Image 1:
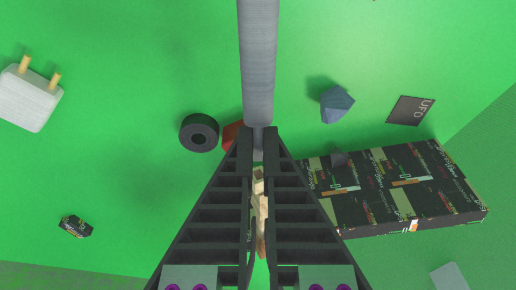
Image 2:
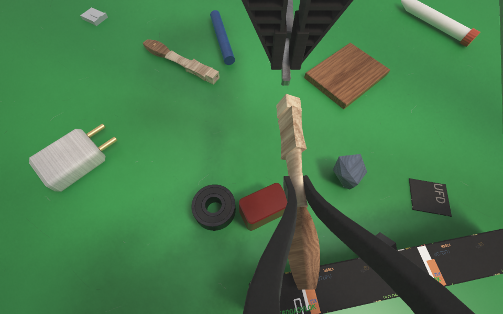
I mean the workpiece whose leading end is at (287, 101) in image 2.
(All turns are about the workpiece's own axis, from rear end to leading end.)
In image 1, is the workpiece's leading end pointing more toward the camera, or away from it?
Toward
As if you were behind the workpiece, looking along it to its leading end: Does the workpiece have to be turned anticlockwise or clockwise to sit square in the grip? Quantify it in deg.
25° anticlockwise
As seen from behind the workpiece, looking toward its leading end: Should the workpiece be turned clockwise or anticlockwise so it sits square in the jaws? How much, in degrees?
25° anticlockwise
